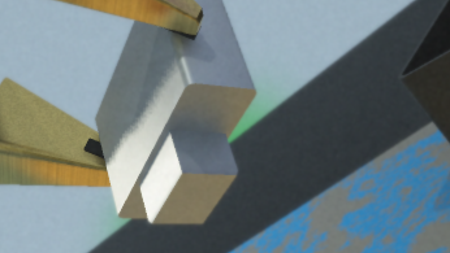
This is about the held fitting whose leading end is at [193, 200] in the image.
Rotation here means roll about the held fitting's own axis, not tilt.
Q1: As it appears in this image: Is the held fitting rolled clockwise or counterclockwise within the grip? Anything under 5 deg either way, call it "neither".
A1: clockwise

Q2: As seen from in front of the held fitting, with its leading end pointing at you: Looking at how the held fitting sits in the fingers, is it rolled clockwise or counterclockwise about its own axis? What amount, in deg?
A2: clockwise, 11.6 deg

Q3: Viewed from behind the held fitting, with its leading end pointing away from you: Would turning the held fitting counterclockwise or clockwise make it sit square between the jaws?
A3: clockwise
